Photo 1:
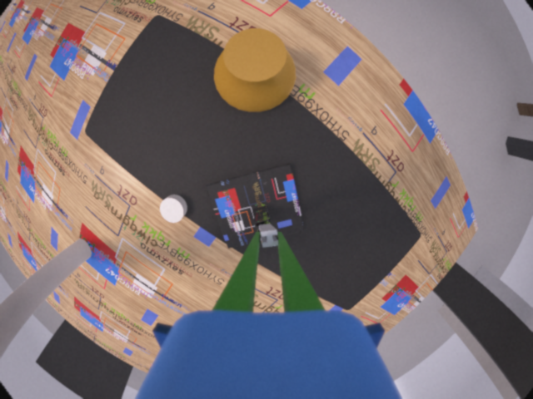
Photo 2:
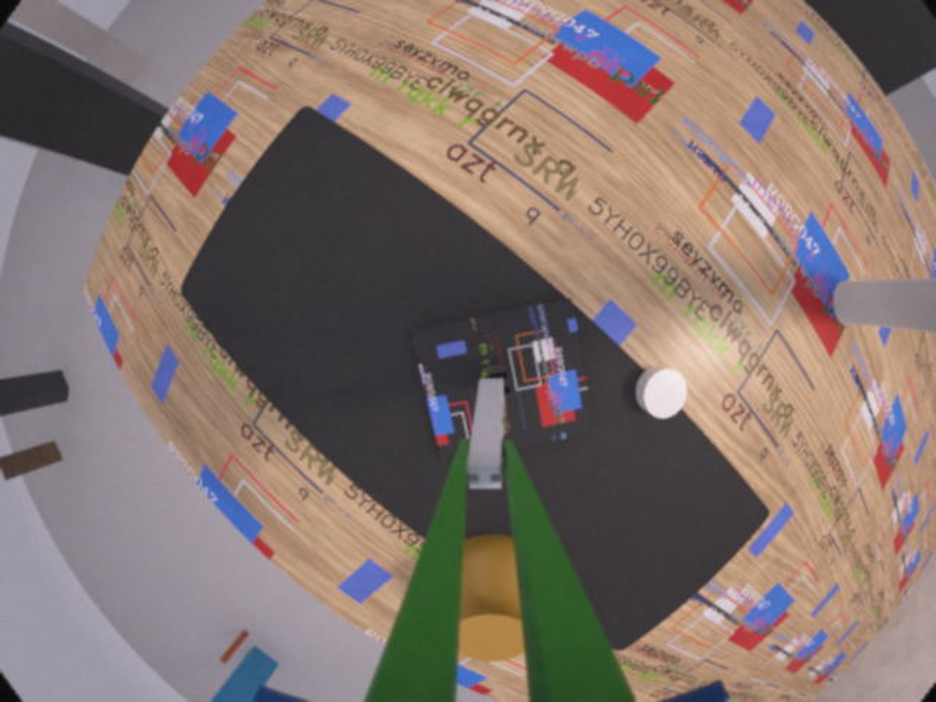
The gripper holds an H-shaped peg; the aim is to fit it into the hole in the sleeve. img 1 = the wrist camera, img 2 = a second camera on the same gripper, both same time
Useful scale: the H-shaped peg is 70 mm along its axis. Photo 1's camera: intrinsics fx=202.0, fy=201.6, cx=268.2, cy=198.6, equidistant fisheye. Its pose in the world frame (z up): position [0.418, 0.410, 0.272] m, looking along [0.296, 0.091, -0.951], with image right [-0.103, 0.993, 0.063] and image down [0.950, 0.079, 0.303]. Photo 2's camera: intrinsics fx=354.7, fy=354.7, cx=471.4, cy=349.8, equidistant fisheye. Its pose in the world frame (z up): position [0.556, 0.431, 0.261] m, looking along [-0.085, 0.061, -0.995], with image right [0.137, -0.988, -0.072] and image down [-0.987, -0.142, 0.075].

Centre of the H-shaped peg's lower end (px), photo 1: [265, 230]
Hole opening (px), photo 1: [262, 227]
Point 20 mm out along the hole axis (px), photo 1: [262, 234]
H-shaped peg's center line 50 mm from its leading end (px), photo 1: [268, 235]
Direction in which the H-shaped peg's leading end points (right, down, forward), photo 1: [-0.07, 0.05, 1.00]
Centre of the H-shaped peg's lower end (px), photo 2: [492, 388]
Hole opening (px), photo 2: [497, 384]
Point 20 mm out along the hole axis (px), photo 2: [497, 391]
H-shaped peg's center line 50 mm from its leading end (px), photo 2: [487, 446]
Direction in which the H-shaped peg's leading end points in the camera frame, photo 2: [0.09, -0.42, 0.90]
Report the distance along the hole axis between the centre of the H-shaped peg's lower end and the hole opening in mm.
Can't tell exactly from this far: roughly 5 to 30 mm. A closer look would settle it.
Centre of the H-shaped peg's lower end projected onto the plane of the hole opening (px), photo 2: [492, 385]
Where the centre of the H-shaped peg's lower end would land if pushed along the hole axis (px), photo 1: [264, 226]
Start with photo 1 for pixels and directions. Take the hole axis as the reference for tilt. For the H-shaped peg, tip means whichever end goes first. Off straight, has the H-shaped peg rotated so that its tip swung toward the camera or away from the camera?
Away from the camera
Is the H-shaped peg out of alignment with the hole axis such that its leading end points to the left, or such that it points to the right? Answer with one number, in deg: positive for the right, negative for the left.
-2
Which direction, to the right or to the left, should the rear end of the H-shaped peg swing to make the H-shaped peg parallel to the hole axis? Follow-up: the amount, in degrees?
Left, 2°
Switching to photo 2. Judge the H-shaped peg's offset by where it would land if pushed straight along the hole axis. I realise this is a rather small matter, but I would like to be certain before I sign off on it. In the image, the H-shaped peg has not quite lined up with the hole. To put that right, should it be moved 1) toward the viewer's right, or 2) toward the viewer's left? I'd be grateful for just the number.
1
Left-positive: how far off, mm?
3.0 mm
